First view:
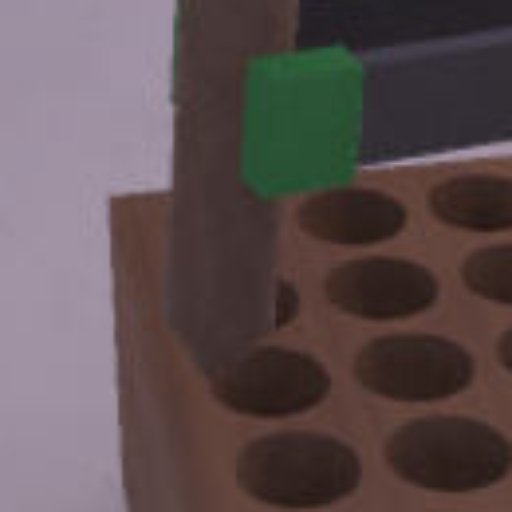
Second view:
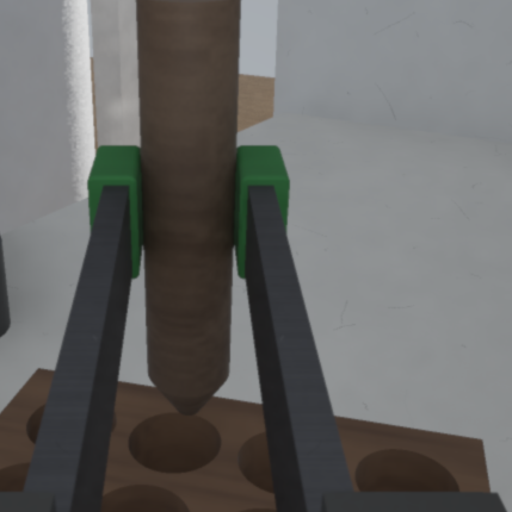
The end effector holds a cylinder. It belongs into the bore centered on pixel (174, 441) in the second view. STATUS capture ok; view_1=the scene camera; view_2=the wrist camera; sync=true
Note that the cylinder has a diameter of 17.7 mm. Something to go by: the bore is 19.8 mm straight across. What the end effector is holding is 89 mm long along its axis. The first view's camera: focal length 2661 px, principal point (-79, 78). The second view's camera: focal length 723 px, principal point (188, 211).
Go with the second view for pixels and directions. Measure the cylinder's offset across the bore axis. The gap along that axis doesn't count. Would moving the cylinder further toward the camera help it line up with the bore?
Yes
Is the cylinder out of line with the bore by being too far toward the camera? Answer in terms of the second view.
No
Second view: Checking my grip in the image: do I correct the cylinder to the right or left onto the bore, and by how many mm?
Left, 3.1 mm
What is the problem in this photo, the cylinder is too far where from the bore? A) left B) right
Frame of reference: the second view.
B
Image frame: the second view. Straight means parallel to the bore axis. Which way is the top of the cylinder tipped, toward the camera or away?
toward
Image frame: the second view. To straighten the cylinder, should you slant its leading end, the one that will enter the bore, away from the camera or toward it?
toward
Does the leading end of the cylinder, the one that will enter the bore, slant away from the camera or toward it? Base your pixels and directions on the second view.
away
